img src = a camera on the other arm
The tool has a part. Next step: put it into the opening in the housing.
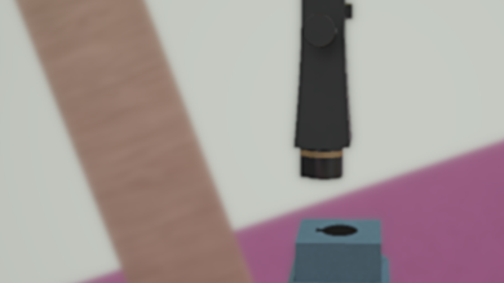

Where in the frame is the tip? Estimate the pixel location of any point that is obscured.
(324, 177)
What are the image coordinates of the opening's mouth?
(339, 230)
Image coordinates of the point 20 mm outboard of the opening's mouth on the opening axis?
(339, 111)
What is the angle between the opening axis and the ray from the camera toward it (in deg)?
70.4 degrees
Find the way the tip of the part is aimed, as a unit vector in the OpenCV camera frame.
[0.00, 1.00, 0.07]
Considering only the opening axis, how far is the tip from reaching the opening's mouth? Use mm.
10.7 mm
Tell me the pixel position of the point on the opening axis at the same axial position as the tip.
(339, 167)
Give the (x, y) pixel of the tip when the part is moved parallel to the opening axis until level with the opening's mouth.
(324, 243)
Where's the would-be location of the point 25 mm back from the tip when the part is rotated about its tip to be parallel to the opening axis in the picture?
(323, 15)
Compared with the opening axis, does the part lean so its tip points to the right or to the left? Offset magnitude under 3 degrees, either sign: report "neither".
neither
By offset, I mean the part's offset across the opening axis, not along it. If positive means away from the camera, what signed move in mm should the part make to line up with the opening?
+6.1 mm
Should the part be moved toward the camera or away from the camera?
away from the camera
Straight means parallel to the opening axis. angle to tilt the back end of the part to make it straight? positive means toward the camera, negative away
+7.2°
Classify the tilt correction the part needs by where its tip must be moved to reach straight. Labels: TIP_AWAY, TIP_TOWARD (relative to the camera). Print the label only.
TIP_AWAY
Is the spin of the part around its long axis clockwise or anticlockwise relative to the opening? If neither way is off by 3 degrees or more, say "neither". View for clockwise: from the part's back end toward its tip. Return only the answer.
neither
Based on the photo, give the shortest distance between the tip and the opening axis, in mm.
6.6 mm
